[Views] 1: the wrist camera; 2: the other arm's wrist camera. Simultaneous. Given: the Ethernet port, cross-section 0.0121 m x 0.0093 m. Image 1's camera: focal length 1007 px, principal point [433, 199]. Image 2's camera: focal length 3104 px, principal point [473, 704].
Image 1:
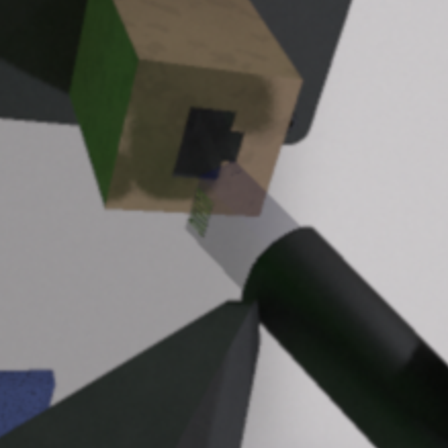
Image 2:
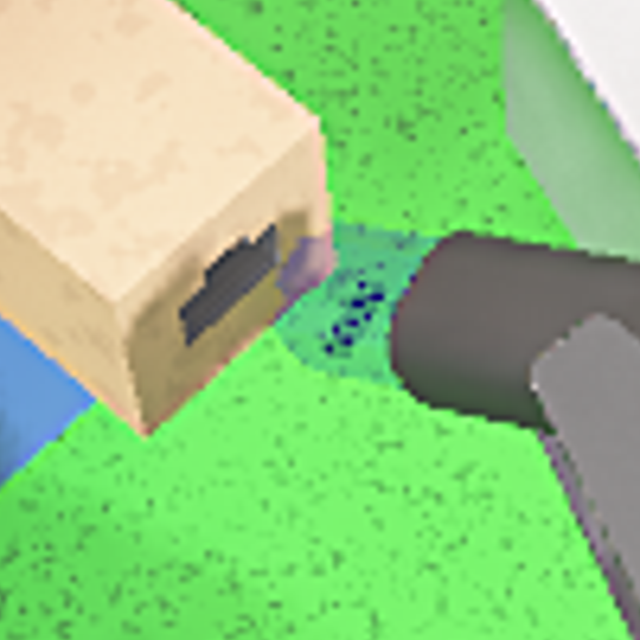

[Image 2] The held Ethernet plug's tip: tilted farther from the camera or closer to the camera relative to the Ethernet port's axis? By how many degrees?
Farther, 24°
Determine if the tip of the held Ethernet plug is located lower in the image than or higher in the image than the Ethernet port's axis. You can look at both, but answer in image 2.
Higher
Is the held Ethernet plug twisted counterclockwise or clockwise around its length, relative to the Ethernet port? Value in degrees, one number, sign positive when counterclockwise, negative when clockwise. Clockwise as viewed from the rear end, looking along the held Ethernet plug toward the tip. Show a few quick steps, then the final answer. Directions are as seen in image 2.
Across its tip, its midline runs from [287, 347] to [349, 241]
Matched to the Ethernet port, that would run from [282, 340] to [354, 248]
So it's rolled about 9° counterclockwise
So: 9
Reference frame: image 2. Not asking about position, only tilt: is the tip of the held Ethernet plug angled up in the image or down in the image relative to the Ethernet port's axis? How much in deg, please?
Down, 20°
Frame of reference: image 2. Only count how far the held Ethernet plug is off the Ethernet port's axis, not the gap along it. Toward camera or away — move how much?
1.4 mm toward the camera.
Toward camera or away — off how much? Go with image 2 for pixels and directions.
1.4 mm away from the camera.
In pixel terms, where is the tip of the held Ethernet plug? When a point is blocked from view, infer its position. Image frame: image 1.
[209, 194]
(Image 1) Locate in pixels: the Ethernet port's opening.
[204, 144]
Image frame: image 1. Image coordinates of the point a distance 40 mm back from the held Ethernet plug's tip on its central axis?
[395, 389]
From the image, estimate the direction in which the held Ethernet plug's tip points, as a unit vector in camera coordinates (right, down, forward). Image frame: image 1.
[-0.69, -0.66, 0.28]
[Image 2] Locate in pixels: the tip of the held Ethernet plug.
[318, 294]
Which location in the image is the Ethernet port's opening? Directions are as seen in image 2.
[230, 285]
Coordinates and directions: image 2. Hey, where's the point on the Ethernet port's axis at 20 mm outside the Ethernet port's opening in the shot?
[392, 418]
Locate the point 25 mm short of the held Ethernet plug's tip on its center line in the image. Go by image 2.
[530, 335]
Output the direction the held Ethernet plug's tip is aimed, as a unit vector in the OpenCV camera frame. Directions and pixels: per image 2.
[-0.75, -0.22, 0.63]
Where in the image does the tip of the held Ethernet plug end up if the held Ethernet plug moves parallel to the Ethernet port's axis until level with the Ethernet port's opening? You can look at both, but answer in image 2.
[266, 251]
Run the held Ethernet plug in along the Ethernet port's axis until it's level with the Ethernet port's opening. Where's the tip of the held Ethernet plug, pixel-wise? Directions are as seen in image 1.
[198, 170]
